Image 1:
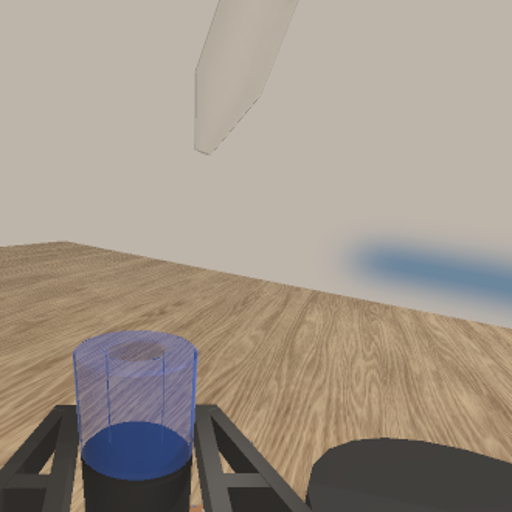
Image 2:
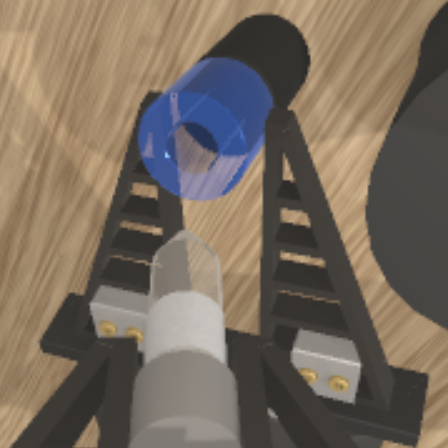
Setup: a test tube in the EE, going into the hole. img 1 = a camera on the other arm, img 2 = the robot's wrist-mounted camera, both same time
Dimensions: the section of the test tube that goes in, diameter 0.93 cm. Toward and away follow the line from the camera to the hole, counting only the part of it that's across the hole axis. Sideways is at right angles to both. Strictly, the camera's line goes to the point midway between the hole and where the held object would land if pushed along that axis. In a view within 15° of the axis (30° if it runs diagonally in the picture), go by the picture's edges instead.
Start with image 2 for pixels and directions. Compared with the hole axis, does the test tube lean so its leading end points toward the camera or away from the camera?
Away
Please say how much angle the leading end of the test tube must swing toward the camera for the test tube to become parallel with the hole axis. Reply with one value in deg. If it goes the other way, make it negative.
12
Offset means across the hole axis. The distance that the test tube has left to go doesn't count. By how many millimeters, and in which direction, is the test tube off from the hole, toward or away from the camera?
6 mm toward the camera
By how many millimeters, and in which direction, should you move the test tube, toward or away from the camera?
6 mm away from the camera
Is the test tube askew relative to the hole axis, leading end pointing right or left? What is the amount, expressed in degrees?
Left, 17 deg
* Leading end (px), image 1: [202, 152]
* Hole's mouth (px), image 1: [135, 349]
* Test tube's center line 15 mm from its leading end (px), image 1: [250, 23]
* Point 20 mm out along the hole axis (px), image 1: [133, 221]
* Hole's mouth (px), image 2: [190, 149]
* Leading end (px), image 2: [186, 236]
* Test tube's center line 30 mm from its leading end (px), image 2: [185, 378]
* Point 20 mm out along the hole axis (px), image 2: [147, 200]
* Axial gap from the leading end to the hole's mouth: 29 mm
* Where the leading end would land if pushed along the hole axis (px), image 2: [243, 154]
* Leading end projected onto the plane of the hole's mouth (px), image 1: [193, 346]
